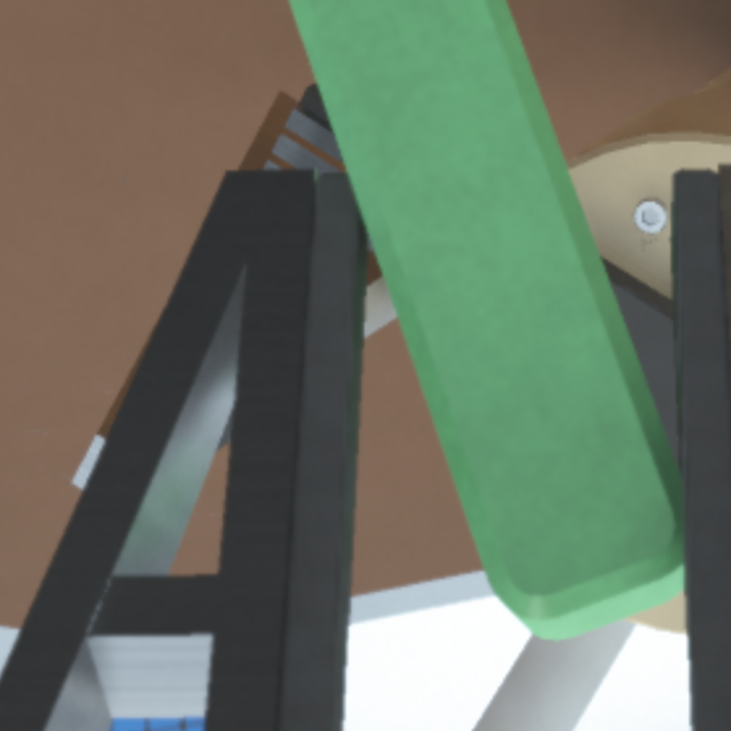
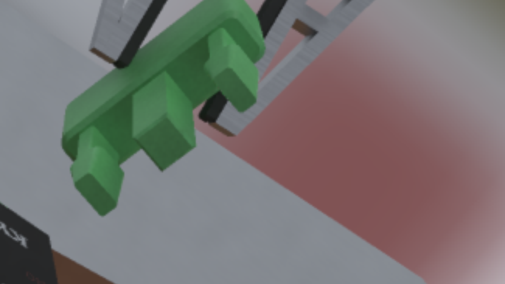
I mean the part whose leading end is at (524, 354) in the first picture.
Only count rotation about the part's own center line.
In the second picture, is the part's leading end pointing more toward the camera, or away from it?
Toward
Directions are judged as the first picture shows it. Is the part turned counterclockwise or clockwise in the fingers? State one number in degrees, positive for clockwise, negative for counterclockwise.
-19
